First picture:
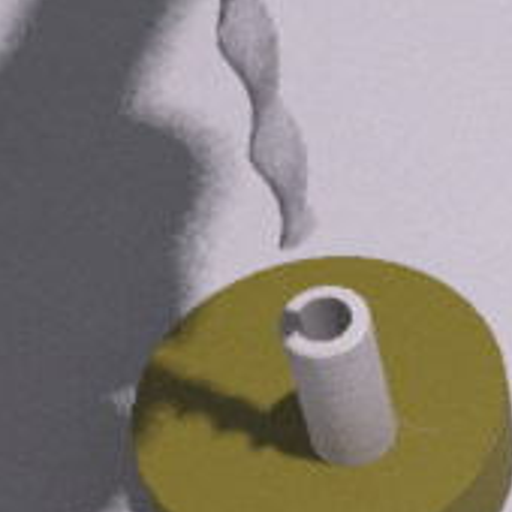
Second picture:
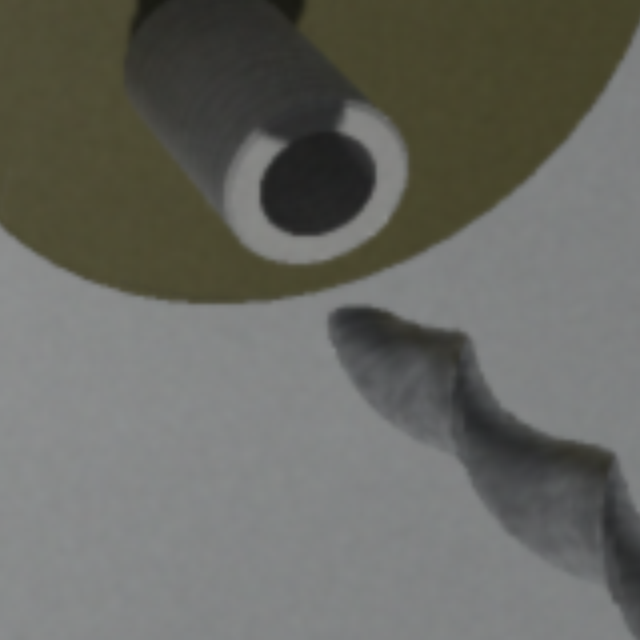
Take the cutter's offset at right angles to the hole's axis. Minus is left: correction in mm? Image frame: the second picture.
2.7 mm

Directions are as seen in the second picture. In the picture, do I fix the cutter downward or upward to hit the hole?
Fix it upward in the picture.

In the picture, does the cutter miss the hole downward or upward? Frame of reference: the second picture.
It misses downward in the picture.

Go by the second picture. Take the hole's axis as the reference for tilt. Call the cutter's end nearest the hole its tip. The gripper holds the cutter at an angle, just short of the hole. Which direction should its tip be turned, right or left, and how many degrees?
Right, 4 degrees

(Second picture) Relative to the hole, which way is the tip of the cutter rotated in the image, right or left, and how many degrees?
Left, 4 degrees

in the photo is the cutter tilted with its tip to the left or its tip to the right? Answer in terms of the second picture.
left

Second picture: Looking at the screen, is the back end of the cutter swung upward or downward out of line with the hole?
upward
